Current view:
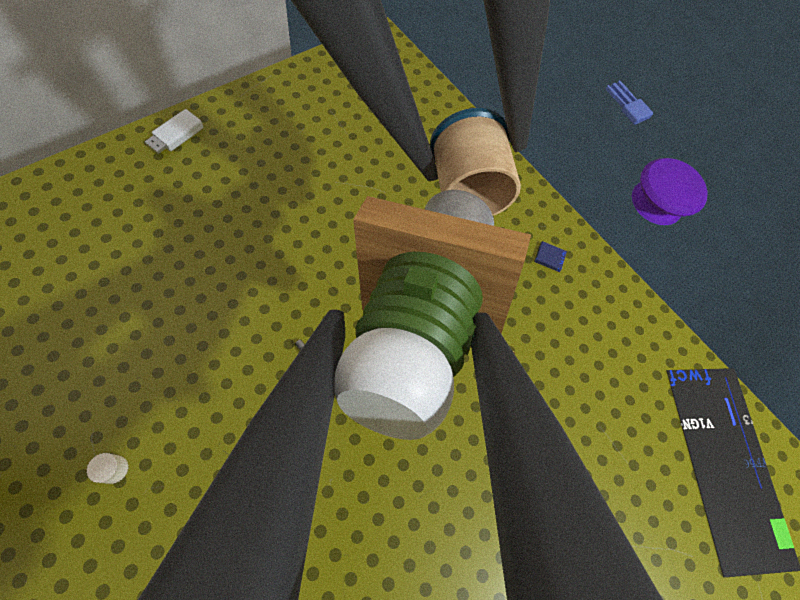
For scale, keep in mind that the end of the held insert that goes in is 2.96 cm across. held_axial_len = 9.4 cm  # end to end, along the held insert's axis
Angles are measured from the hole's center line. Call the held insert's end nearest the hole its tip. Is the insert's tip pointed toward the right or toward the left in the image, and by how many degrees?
Toward the right, 21°
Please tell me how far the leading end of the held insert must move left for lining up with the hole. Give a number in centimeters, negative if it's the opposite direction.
-1.08
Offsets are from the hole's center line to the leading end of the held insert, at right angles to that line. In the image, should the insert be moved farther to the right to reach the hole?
Yes
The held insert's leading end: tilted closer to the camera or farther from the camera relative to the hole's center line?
farther
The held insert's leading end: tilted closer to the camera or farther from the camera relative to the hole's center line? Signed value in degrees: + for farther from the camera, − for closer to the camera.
16
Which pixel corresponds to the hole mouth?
[481, 196]
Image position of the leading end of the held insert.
[459, 217]
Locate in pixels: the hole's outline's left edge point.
[447, 204]
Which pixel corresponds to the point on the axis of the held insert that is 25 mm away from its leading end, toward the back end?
[443, 258]
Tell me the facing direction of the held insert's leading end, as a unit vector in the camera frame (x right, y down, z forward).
[0.33, -0.75, 0.57]
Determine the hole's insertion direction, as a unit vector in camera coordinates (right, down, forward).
[-0.10, -0.88, 0.47]
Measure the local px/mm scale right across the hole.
2.4
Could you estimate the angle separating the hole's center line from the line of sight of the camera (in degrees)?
52
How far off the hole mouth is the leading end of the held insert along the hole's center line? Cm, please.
0.96 cm
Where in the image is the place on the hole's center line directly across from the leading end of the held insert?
[485, 214]
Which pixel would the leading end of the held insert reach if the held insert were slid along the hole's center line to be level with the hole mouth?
[456, 199]
